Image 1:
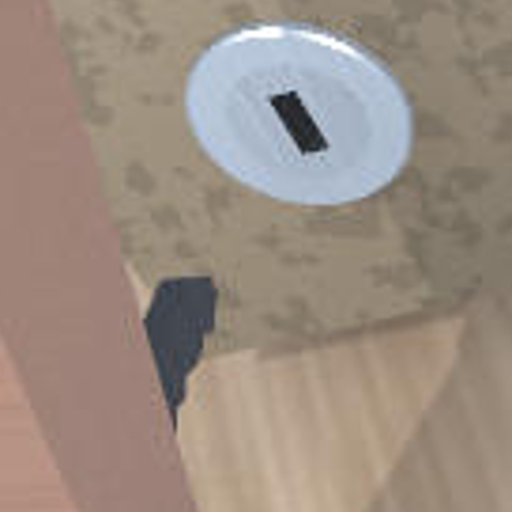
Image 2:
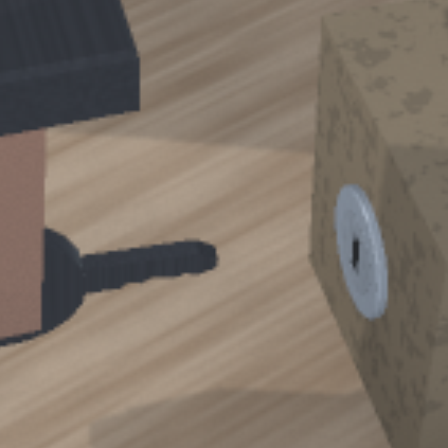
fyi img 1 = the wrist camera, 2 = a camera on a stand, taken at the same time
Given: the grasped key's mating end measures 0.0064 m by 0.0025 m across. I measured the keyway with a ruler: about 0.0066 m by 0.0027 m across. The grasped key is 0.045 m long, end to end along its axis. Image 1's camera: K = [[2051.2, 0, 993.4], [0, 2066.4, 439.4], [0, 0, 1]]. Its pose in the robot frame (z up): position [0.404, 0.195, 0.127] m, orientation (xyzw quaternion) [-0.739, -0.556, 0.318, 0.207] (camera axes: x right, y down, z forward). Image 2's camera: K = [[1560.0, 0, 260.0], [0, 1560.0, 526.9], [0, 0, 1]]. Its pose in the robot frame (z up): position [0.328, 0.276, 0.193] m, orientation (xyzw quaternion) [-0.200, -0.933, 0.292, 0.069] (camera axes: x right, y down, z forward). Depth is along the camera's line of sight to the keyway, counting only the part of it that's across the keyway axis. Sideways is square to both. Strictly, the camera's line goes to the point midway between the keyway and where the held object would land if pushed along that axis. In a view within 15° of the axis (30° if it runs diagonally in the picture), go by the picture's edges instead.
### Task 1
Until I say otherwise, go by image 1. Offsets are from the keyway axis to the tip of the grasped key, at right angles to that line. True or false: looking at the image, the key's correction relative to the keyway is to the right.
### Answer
True
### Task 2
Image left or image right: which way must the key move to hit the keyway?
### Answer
Image right
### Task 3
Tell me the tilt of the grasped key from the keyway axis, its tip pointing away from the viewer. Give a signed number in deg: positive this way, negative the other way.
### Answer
1
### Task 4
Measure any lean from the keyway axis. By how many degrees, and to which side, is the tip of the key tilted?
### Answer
3° to the right
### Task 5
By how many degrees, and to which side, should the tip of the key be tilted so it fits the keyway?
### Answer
3° to the left
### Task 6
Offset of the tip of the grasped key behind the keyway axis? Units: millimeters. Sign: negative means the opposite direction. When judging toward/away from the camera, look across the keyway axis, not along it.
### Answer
3
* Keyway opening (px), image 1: (299, 123)
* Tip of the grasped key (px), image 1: (199, 285)
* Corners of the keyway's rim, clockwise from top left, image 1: (266, 97), (295, 90), (330, 148), (303, 154)
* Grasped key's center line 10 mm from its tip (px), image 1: (164, 368)
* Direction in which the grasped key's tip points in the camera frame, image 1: [0.00, -0.70, 0.71]
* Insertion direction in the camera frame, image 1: [-0.05, -0.72, 0.69]
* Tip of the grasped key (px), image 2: (216, 256)
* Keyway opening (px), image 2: (355, 253)
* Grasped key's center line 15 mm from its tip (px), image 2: (113, 271)
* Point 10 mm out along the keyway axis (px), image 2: (289, 267)
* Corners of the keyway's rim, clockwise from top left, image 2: (354, 230), (360, 243), (357, 275), (351, 263)
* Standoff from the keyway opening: 20 mm
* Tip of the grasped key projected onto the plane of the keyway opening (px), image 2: (344, 229)
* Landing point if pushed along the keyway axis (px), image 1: (247, 136)
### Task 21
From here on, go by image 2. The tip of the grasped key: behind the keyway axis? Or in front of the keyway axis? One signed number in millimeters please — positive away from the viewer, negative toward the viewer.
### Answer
4
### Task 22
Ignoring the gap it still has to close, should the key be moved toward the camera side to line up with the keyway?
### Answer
Yes
